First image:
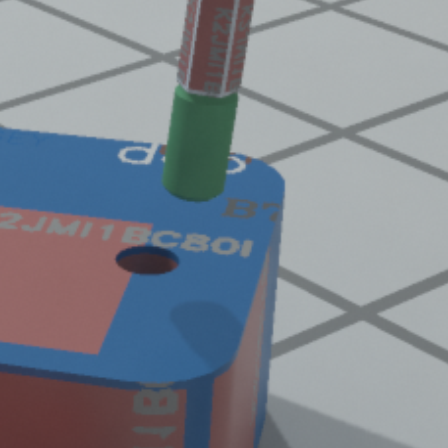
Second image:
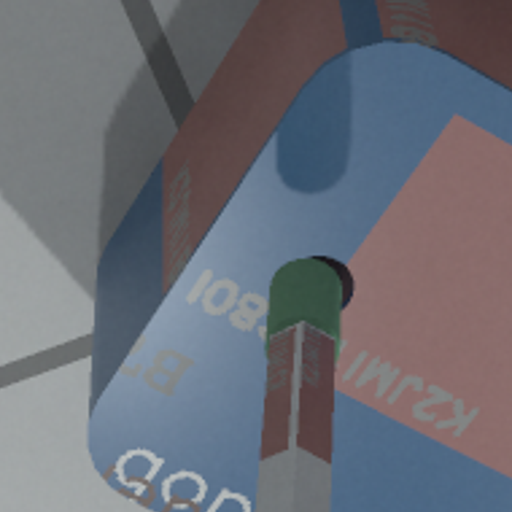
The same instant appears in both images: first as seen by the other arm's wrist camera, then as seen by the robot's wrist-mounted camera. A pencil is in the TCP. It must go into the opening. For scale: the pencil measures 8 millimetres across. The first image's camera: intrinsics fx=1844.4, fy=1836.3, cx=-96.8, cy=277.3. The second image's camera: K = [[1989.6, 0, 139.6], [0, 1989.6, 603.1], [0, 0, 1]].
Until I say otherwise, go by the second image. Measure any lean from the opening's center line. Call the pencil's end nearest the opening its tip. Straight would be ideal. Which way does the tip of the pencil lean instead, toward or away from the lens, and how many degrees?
Away from the lens, 2°

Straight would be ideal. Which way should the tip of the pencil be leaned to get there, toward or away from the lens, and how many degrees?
Toward the lens, 2°

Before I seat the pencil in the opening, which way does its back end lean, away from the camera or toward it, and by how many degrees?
Toward the camera, by 2 degrees.

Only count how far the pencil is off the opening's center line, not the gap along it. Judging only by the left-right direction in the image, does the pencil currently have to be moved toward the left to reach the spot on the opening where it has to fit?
No

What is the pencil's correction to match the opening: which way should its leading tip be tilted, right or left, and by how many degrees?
Left, 5 degrees

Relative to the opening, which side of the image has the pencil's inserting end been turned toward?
Right

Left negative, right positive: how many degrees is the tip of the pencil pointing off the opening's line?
5°

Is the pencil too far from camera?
No

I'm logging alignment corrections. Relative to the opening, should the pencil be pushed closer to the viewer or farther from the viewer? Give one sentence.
It should be pushed farther from the viewer.
